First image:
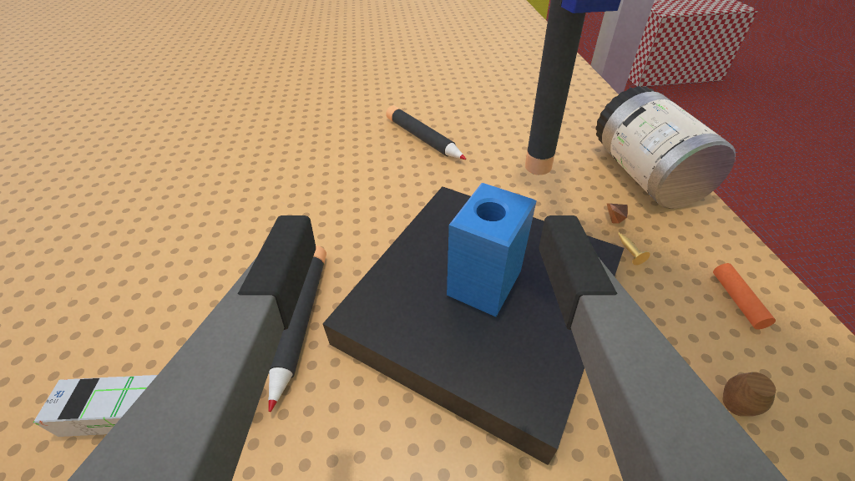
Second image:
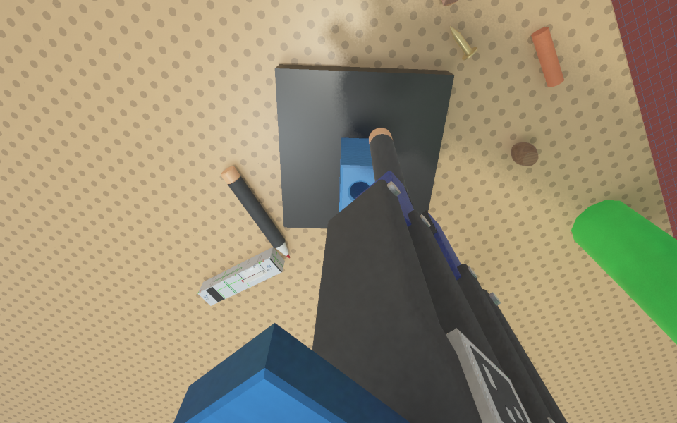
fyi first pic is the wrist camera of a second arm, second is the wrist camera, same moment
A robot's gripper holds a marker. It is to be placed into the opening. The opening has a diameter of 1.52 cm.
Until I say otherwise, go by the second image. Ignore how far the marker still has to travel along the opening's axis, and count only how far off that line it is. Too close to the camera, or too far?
Too close.

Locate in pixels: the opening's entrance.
(360, 192)

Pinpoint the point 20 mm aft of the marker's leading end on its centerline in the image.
(382, 151)

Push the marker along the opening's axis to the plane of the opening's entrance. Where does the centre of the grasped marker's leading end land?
(379, 136)

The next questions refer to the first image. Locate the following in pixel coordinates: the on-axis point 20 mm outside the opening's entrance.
(495, 177)

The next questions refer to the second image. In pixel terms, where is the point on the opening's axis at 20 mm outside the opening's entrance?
(361, 205)

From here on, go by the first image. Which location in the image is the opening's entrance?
(491, 209)

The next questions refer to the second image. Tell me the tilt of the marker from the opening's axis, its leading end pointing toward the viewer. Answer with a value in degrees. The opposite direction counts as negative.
+3

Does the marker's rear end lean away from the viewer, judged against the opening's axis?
Yes

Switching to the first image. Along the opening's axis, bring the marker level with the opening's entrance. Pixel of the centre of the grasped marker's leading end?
(537, 172)

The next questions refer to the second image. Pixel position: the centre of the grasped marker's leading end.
(380, 138)

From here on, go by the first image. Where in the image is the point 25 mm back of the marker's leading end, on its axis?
(545, 129)

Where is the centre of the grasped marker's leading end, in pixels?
(538, 167)

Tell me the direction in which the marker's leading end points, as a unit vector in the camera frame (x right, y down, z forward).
[0.05, 0.66, 0.75]

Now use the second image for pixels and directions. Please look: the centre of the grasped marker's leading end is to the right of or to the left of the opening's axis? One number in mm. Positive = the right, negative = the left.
+20

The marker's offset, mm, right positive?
20 mm

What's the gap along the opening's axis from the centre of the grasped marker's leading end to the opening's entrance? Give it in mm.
3 mm

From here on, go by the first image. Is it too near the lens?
No
